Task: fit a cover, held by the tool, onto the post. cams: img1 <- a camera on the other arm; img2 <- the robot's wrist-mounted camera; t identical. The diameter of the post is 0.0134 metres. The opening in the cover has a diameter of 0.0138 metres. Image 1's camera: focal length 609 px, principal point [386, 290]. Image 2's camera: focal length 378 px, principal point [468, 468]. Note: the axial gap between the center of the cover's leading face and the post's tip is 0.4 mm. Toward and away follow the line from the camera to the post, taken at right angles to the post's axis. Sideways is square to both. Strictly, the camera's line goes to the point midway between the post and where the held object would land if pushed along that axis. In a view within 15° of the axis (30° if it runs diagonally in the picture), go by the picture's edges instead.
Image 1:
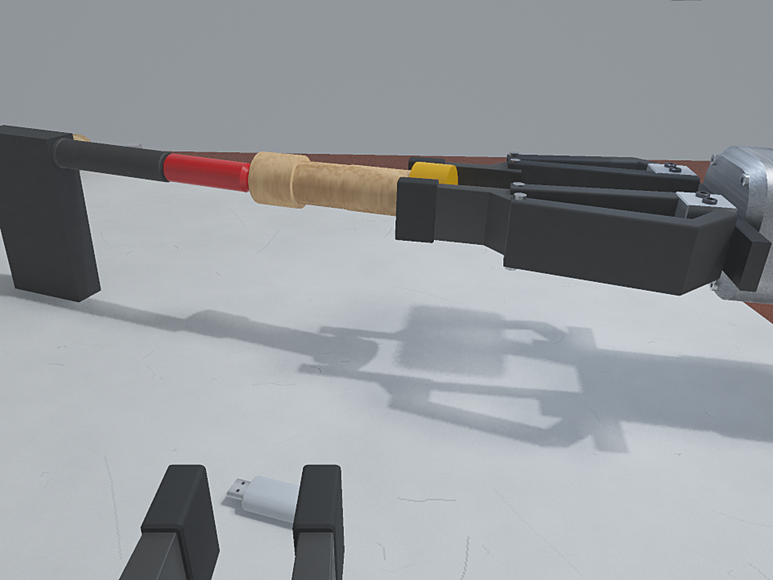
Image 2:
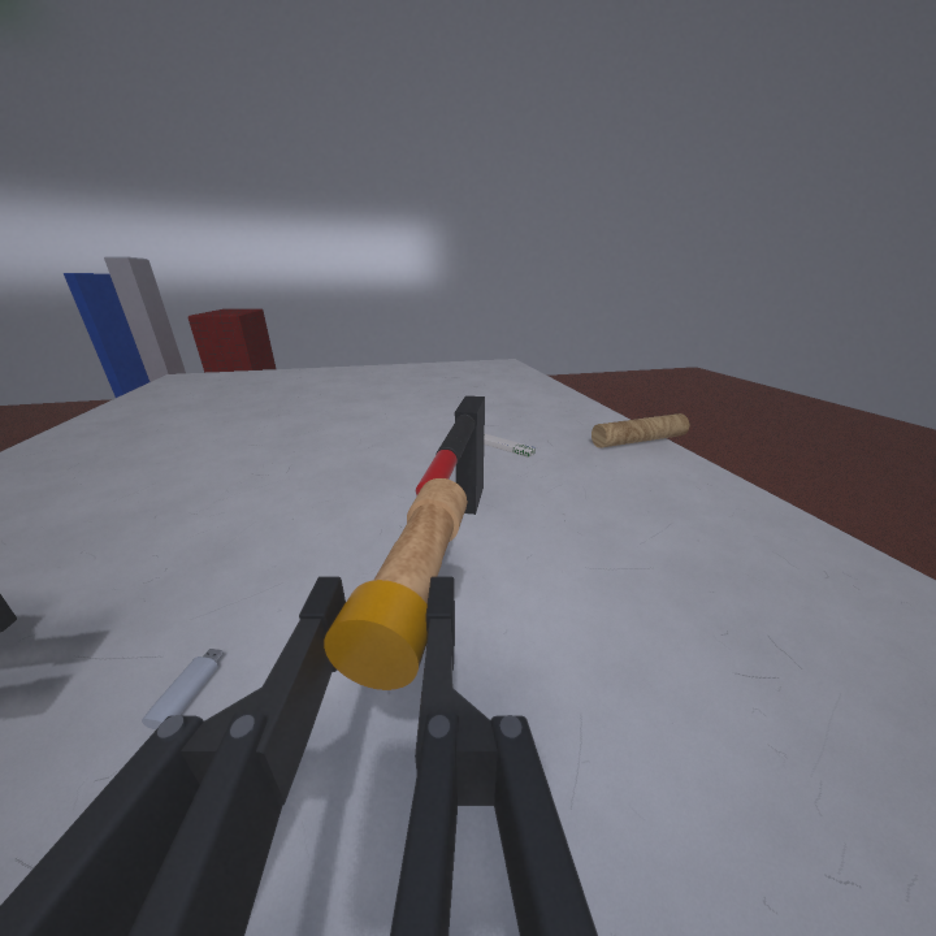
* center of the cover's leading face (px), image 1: [261, 177]
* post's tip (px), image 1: [251, 178]
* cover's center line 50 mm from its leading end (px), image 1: [359, 188]
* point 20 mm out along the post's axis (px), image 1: [290, 183]
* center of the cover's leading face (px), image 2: [443, 499]
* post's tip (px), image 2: [427, 494]
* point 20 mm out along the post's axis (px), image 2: [415, 516]
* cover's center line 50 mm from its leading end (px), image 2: [413, 563]
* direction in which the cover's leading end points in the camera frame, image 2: [0.17, -0.42, 0.89]
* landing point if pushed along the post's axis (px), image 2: [443, 499]
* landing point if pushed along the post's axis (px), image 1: [260, 177]

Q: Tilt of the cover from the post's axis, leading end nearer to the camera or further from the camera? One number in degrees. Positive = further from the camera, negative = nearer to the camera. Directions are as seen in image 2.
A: 1

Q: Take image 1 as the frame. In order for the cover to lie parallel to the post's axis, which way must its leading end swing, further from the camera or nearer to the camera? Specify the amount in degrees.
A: 0°
